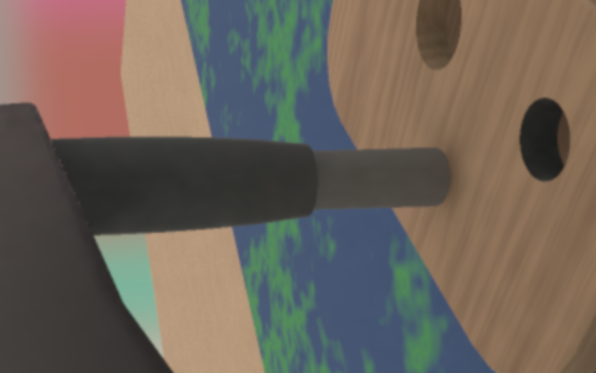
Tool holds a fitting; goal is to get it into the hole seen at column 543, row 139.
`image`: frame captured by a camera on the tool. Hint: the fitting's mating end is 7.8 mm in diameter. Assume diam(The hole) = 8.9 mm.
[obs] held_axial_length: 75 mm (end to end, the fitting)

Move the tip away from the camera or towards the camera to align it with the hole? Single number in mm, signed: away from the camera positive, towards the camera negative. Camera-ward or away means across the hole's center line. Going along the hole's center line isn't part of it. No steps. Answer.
-22.0
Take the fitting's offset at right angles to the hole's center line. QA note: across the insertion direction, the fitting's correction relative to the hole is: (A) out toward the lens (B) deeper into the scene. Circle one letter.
A
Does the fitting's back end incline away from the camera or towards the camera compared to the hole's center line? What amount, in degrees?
away, 1.2 deg
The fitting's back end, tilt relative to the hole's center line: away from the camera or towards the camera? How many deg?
away, 1.2 deg
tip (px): (437, 176)
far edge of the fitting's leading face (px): (423, 177)
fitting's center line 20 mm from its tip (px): (282, 181)
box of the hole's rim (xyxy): [519, 97, 570, 181]
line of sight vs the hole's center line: 59.2 deg
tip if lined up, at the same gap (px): (535, 140)
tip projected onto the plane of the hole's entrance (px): (443, 176)
